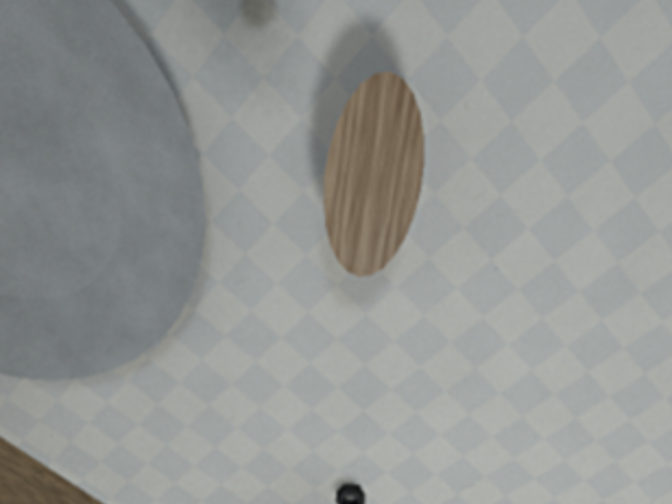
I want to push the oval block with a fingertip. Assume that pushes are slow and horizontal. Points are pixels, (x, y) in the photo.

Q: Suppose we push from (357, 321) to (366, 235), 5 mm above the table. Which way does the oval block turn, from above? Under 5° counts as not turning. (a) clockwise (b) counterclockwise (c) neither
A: c
